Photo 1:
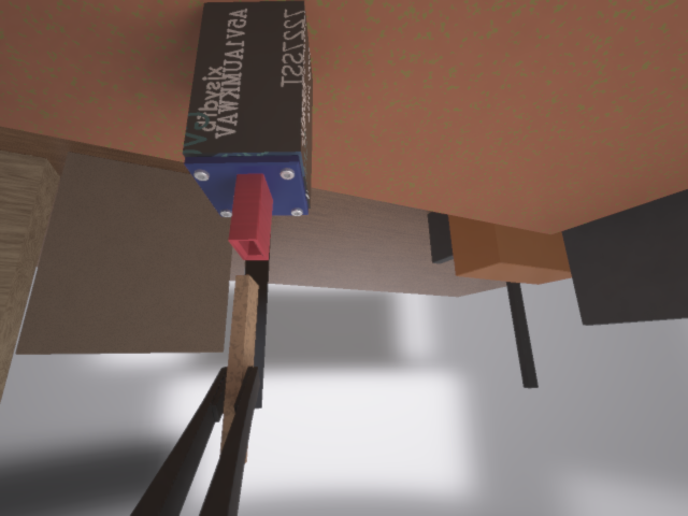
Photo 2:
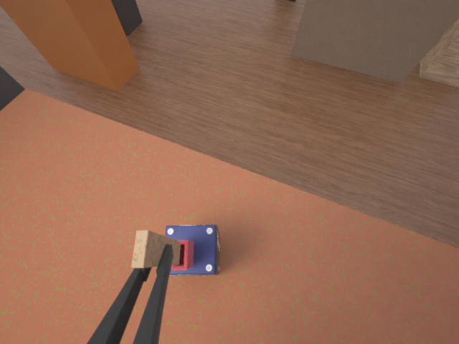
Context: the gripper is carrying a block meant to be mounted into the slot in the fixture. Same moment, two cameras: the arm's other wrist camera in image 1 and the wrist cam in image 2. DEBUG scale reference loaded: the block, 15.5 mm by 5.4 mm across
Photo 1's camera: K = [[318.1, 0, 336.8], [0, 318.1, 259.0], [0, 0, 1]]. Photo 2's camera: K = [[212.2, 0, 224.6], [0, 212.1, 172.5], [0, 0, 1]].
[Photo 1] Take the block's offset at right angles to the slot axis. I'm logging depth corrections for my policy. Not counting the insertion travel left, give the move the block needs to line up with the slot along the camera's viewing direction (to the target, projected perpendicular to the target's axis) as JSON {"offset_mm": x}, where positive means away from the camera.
{"offset_mm": -1.5}
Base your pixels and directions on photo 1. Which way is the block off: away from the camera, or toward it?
away
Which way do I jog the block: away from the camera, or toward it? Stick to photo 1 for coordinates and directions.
toward
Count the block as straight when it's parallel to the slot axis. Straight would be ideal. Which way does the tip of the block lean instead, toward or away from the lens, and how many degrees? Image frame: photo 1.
Toward the lens, 2°
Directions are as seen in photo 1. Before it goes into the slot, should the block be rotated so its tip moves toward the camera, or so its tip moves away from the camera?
It should be rotated so its tip moves away from the camera.
